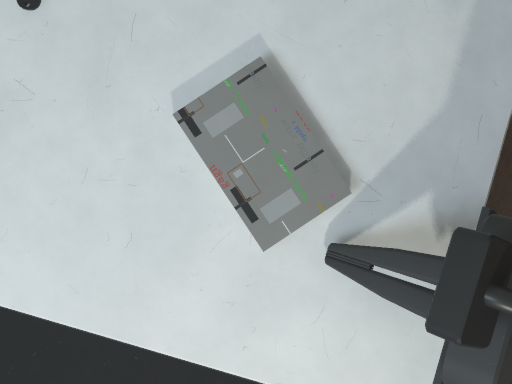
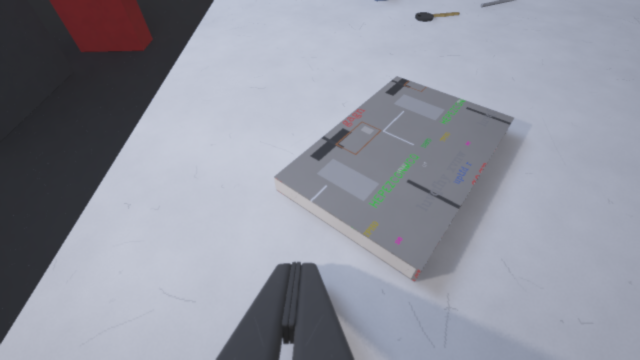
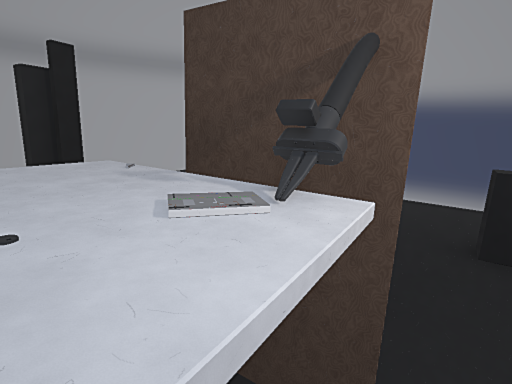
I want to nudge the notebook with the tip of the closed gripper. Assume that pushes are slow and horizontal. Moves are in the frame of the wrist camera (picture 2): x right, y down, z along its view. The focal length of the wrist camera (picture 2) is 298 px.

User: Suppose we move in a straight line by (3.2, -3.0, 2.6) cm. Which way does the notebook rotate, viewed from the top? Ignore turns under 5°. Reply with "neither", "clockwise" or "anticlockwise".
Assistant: neither

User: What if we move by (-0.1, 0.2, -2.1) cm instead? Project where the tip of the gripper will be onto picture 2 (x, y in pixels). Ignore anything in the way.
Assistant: (289, 292)
